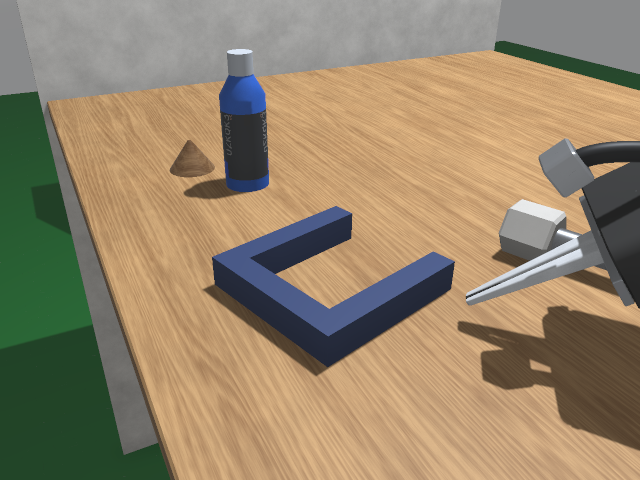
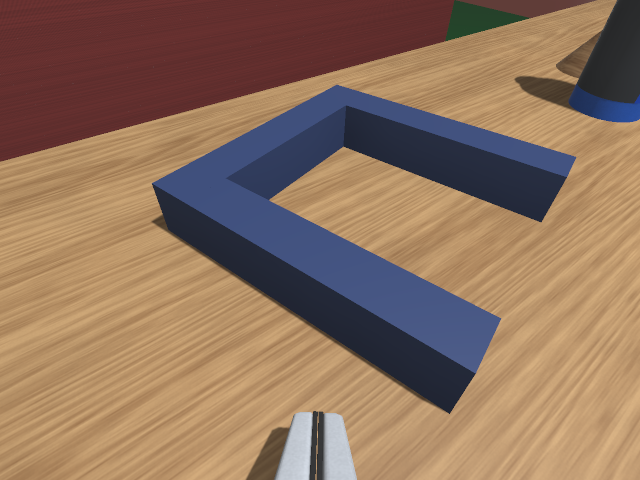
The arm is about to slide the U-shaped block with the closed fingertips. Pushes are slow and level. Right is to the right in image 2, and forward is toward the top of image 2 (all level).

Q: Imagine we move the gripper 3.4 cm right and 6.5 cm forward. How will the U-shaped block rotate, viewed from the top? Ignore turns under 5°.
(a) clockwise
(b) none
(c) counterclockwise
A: c
